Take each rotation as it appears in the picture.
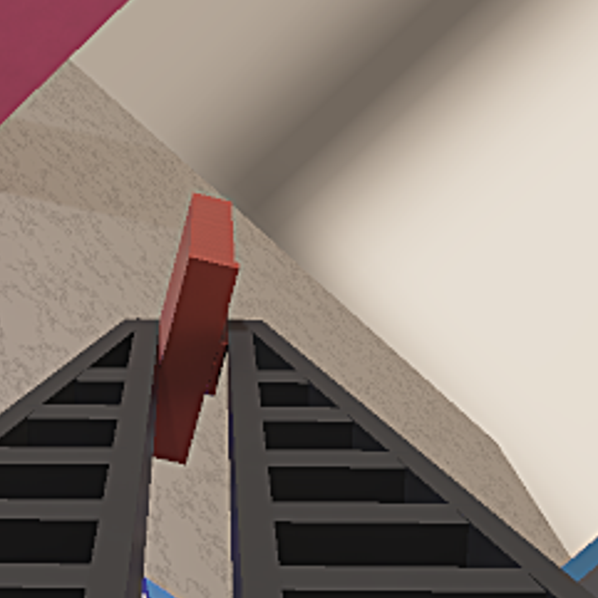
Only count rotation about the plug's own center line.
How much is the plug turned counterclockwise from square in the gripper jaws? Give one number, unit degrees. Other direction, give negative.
-13
